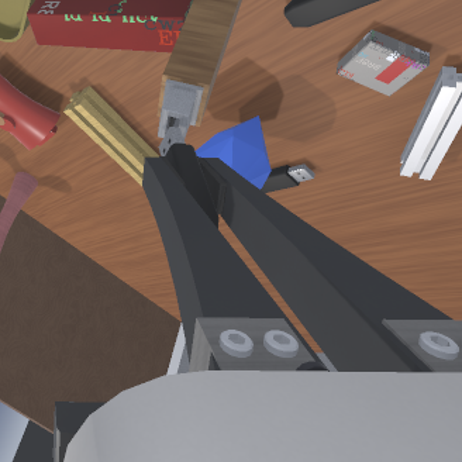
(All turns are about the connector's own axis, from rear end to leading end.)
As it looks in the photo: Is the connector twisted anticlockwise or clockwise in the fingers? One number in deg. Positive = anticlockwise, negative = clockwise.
-12
